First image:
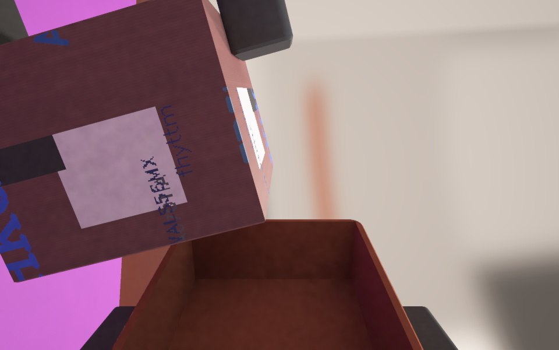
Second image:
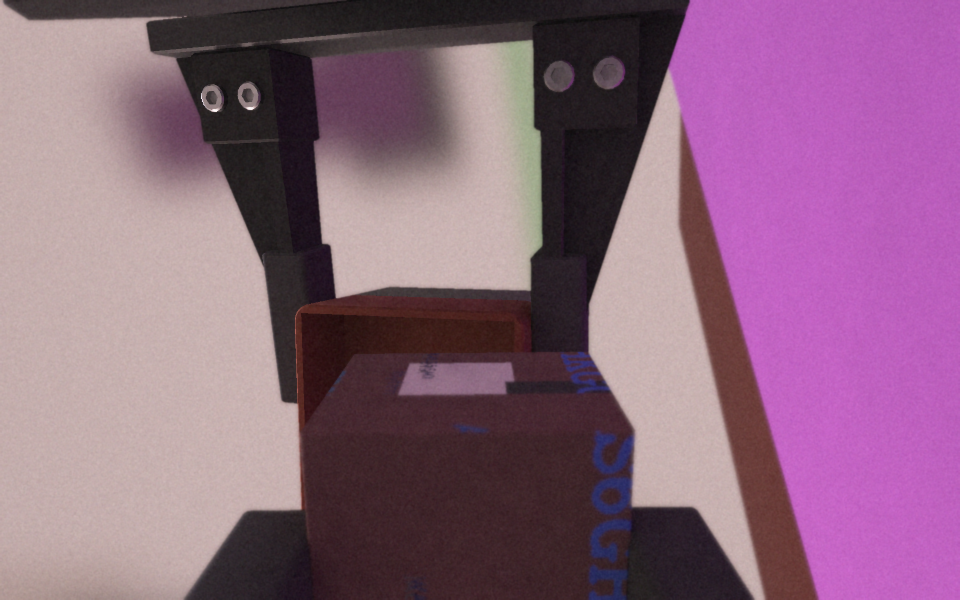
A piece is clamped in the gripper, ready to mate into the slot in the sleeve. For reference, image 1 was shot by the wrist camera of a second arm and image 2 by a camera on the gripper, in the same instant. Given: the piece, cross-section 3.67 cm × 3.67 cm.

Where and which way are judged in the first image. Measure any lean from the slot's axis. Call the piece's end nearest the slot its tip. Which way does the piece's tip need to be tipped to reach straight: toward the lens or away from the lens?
Away from the lens, by 8°.
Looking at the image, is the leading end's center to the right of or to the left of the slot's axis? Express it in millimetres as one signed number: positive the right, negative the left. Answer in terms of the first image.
-17.4
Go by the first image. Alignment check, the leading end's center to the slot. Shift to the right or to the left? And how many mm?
17.4 mm right
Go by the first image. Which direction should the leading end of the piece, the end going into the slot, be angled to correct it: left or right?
left
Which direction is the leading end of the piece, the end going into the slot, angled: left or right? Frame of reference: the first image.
right
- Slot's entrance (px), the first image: [270, 269]
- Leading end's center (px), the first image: [176, 209]
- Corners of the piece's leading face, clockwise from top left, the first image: [14, 284], [127, 202], [273, 165], [265, 222]
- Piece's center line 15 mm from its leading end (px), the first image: [150, 132]
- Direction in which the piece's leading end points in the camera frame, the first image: [0.25, 0.94, 0.22]
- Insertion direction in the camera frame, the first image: [0.00, 0.95, 0.33]
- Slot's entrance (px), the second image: [404, 427]
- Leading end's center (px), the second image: [472, 459]
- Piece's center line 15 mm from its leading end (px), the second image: [471, 510]
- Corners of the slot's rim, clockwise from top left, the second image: [301, 312], [514, 321], [512, 548], [307, 520]
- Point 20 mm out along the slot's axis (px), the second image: [357, 466]
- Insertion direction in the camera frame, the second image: [0.26, -0.11, 0.96]
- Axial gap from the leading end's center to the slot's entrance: 13.4 mm
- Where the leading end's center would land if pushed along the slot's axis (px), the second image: [492, 433]
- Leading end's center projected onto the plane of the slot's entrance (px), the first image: [183, 271]
